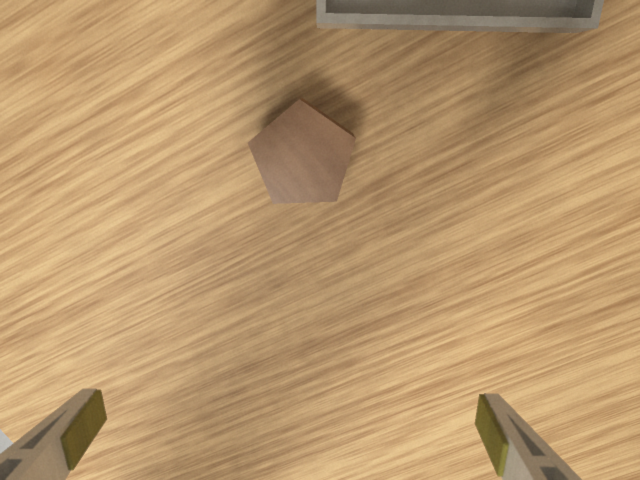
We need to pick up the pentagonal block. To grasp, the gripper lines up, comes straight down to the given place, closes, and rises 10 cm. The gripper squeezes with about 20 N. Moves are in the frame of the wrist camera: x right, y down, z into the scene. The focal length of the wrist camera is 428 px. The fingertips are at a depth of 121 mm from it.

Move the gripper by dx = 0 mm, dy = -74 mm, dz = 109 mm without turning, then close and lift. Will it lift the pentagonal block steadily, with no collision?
Yes.
